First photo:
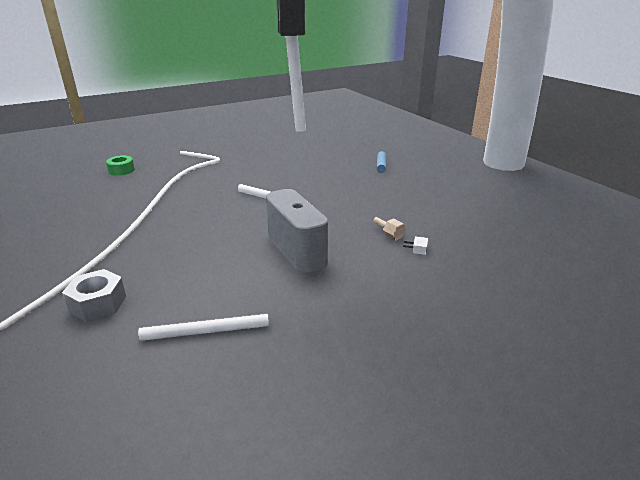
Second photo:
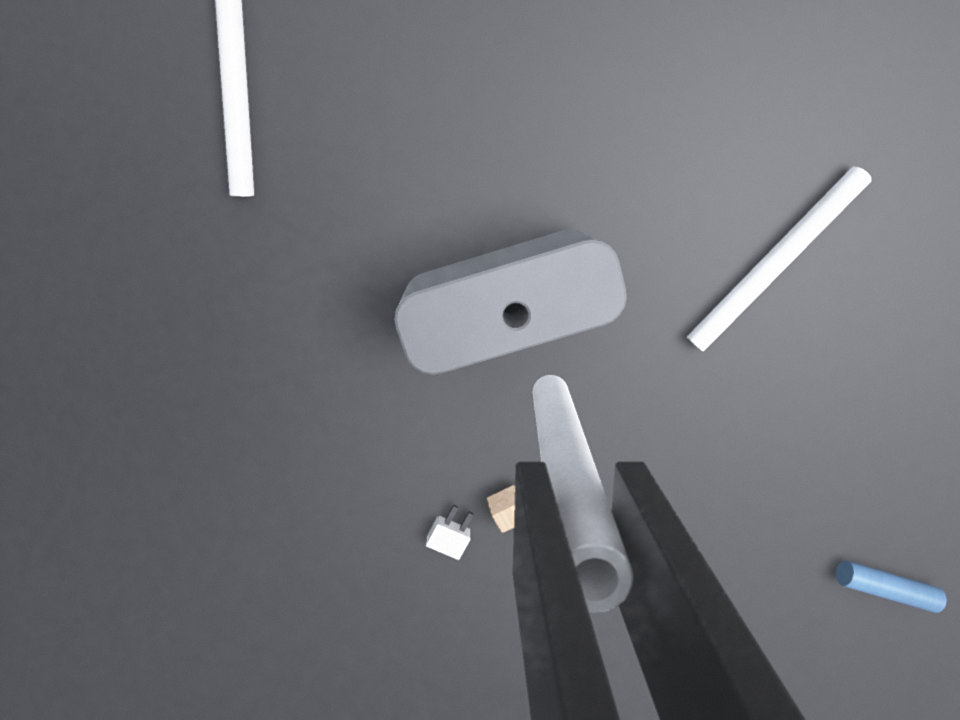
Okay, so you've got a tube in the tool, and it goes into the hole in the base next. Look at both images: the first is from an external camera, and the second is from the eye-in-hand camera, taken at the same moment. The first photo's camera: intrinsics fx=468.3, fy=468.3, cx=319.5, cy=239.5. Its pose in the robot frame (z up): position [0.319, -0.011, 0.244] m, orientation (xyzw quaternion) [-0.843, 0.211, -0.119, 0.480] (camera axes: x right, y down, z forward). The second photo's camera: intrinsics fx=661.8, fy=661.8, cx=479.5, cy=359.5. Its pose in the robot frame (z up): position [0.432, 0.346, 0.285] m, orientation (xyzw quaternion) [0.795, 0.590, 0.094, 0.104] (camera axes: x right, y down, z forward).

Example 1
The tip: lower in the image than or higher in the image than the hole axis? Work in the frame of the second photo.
Lower
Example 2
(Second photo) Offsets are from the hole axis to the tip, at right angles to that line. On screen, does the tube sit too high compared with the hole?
No
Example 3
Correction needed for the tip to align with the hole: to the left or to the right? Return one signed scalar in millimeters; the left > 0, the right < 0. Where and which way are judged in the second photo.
3.6
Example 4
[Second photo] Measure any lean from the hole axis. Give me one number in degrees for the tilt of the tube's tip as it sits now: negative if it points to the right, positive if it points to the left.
-4°
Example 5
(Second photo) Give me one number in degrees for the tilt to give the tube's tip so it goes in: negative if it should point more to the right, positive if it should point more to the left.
+4°
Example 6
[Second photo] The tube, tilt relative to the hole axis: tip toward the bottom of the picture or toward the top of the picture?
Down
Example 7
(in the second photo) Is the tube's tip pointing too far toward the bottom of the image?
Yes
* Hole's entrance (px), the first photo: (297, 205)
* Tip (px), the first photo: (300, 129)
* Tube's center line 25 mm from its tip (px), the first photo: (298, 101)
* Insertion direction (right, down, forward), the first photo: [0.00, 0.86, 0.51]
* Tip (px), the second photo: (550, 392)
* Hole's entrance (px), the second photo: (515, 315)
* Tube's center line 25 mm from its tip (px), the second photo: (556, 418)
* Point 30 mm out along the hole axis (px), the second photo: (523, 335)
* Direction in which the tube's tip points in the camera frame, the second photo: [0.05, -0.19, 0.98]
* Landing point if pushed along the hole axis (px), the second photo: (525, 329)
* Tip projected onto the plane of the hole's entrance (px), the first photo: (302, 203)
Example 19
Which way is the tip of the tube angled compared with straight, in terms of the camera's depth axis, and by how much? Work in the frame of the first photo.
Away from the camera, 5°
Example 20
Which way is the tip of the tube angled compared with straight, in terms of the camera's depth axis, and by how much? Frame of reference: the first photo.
Away from the camera, 5°
